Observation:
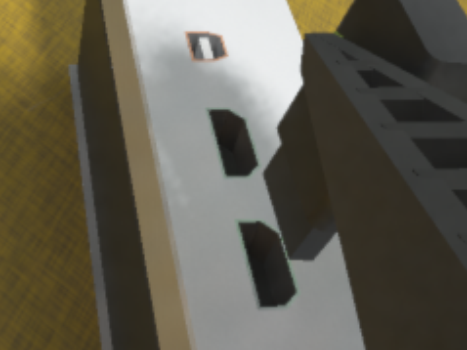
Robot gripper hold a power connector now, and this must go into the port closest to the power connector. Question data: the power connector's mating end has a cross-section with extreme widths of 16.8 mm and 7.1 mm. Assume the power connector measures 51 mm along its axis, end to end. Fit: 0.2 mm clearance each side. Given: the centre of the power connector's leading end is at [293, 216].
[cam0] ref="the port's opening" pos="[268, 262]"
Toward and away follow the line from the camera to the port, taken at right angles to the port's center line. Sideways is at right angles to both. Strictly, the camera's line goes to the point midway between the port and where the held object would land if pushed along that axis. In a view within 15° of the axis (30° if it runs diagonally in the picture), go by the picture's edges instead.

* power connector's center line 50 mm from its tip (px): [436, 21]
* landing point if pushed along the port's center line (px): [268, 266]
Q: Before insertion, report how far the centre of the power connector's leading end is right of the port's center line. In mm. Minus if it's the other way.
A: 0
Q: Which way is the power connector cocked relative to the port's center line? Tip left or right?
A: left
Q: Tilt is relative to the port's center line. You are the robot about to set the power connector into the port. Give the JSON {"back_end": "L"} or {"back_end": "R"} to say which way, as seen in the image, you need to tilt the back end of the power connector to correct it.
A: {"back_end": "L"}
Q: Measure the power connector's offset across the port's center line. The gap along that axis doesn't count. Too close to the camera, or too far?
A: Too close.
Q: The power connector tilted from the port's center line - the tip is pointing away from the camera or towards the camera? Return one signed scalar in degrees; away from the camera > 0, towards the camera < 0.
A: -4
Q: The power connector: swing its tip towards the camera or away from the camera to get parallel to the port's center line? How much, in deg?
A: away, 4°
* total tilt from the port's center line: 7°
